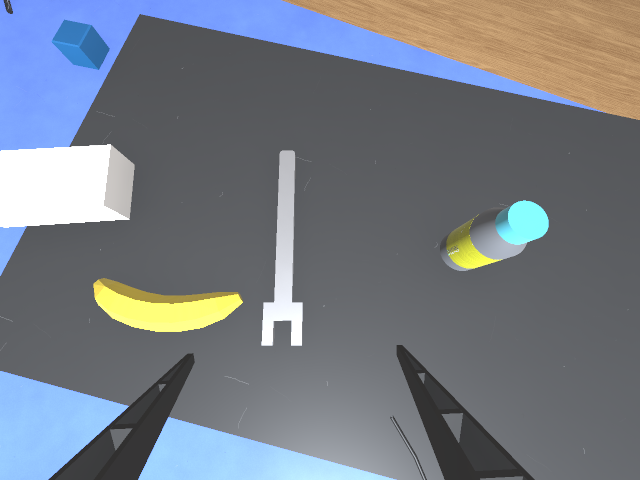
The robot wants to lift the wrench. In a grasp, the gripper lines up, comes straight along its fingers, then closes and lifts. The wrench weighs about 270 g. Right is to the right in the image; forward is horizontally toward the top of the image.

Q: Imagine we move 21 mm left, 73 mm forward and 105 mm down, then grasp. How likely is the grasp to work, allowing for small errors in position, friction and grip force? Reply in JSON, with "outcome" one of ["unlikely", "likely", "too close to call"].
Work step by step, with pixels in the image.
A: Open fingertips: [224, 258] and [338, 255]
Their height above the table: 18 mm
Way in: clear.
Between the pads: nothing. They close 8 mm short of it.
Answer: {"outcome": "unlikely"}
